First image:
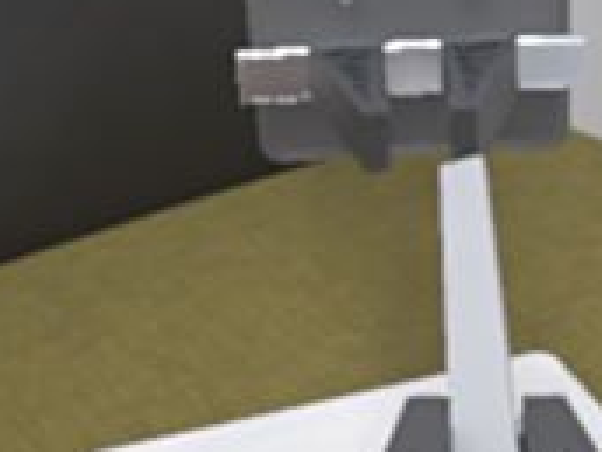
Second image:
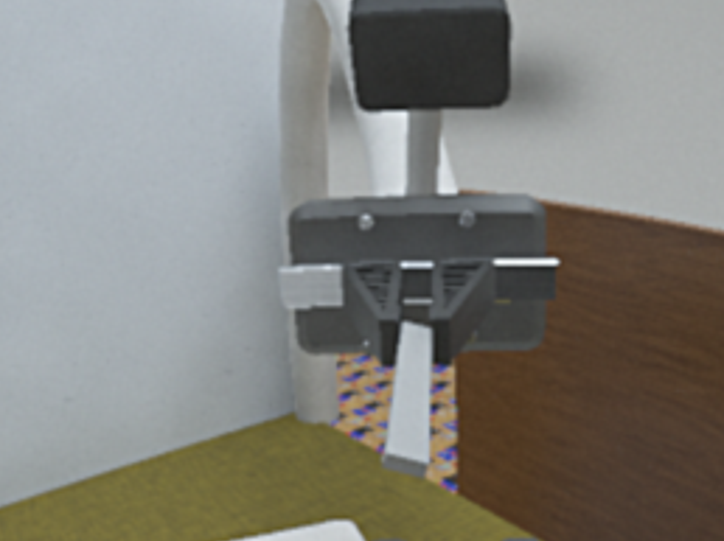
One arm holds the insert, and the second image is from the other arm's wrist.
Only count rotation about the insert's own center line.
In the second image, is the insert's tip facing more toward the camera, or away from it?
toward
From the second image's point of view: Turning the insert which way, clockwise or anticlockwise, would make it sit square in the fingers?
anticlockwise
